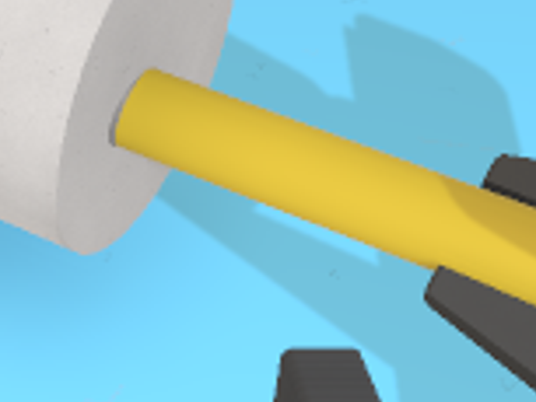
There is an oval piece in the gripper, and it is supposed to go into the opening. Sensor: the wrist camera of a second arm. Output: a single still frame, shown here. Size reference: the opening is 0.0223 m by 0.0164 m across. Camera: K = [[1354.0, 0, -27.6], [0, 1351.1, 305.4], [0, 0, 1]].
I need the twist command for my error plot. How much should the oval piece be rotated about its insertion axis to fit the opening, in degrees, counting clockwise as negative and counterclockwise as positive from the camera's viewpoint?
-29.5°
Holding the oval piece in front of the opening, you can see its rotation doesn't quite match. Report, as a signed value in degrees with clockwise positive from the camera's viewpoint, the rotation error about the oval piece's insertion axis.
-29.5 degrees
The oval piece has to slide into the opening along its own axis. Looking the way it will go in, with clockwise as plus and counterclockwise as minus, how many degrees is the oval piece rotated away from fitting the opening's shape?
-29.5°
